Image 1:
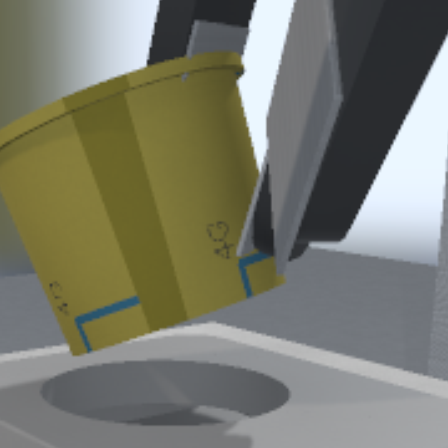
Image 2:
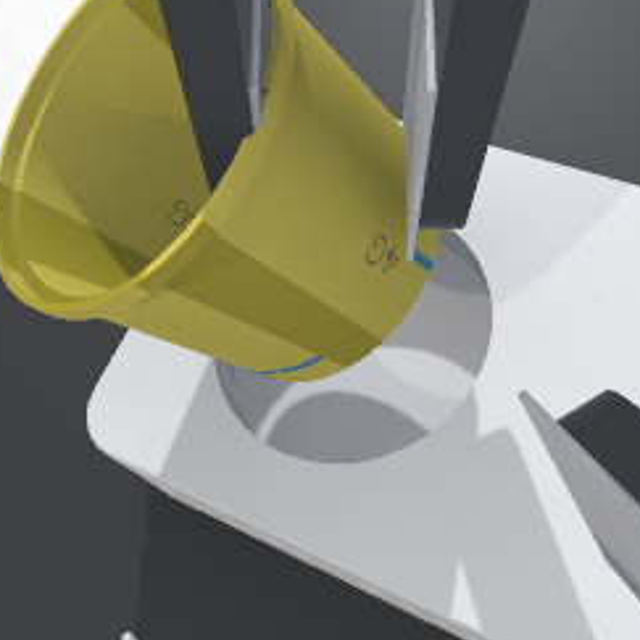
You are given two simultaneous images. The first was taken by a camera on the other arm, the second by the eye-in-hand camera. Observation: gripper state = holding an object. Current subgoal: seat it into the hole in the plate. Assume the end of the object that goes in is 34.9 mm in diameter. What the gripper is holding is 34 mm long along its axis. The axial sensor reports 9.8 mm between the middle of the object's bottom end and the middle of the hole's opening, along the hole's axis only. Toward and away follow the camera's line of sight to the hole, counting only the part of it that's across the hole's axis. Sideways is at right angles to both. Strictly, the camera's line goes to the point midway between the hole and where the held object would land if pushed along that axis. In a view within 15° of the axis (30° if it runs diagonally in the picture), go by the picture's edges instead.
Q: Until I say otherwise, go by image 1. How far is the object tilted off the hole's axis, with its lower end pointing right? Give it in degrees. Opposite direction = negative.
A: 20
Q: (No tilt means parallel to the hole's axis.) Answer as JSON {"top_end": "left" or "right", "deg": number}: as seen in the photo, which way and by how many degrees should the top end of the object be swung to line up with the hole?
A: {"top_end": "right", "deg": 20}
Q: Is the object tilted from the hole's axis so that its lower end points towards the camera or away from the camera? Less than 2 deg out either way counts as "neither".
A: towards
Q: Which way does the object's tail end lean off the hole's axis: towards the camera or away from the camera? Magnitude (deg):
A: 9 deg away
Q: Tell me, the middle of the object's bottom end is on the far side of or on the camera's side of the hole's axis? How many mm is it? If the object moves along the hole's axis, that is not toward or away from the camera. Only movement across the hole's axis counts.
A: 5.7 mm to the far side
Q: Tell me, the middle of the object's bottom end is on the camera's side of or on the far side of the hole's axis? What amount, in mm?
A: 5.7 mm to the far side
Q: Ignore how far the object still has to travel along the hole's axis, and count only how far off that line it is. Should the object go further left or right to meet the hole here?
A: left
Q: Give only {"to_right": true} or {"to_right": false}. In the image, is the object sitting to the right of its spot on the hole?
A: {"to_right": true}
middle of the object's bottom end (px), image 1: x=178, y=319
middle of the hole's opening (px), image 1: x=164, y=389
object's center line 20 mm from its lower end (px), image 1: x=136, y=196
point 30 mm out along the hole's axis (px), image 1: x=167, y=190
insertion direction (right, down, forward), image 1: [0.01, 0.95, 0.30]
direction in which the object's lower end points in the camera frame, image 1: [0.33, 0.94, 0.11]
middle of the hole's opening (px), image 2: x=348, y=326
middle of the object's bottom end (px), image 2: x=324, y=251
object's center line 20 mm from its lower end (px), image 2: x=214, y=178
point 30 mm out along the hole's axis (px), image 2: x=276, y=206
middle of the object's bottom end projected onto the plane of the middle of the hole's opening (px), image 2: x=344, y=286
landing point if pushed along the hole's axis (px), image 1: x=177, y=380
